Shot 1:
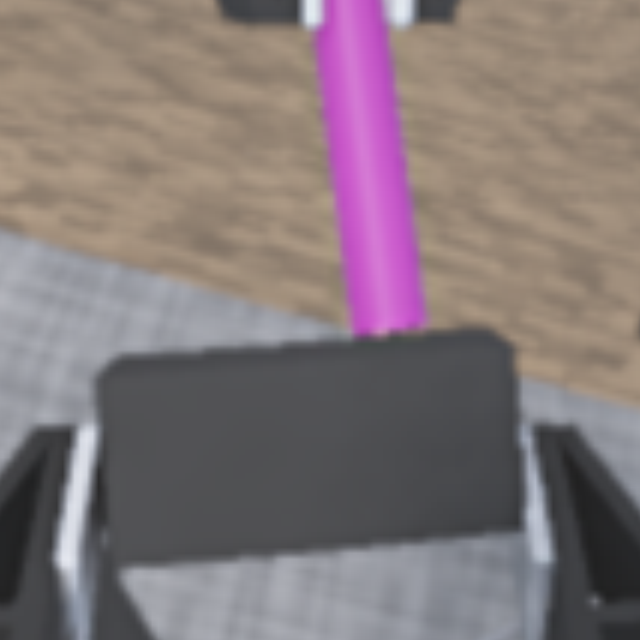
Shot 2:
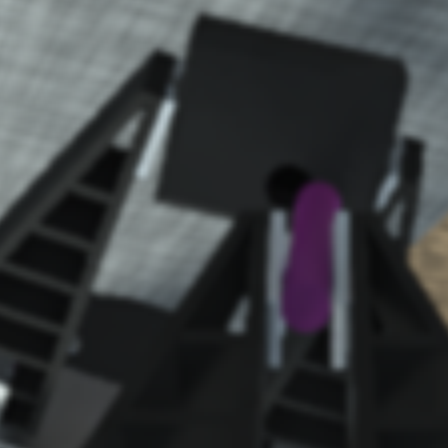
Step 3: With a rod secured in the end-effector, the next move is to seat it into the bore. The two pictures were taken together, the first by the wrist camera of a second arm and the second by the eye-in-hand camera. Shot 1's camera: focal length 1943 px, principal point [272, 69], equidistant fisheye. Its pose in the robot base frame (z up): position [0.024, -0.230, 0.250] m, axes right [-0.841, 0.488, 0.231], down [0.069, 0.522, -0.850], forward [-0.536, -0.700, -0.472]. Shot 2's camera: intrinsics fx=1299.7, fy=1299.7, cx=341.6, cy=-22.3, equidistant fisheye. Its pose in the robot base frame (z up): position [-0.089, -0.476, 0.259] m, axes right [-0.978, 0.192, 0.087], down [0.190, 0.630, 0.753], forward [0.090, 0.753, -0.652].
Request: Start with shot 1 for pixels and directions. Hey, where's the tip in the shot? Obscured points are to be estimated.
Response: [389, 330]
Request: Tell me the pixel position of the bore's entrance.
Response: [329, 339]
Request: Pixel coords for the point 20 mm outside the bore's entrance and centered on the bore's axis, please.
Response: [308, 87]
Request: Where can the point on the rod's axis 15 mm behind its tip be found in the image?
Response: [365, 141]
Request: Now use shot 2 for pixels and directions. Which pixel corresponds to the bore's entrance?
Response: [288, 187]
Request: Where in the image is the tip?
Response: [318, 202]
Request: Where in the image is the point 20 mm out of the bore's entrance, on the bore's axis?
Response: [285, 232]
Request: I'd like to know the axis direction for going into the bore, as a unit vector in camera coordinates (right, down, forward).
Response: [-0.02, -0.13, 0.99]
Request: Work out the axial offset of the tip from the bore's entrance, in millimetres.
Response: 0
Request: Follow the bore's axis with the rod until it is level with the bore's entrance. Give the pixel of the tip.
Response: [318, 202]
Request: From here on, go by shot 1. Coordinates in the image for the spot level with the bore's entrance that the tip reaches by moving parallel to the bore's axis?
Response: [390, 334]
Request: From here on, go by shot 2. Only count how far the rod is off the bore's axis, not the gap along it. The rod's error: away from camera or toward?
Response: Away from the camera.
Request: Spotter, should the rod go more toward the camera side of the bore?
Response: Yes
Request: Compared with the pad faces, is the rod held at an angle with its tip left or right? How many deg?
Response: 2 degrees right
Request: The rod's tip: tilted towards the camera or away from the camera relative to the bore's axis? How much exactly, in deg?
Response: 1 degree away
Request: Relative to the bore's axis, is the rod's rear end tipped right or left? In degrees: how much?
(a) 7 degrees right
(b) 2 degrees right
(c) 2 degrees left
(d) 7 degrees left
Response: c
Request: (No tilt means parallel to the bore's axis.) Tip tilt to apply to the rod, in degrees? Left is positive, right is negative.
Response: +2°
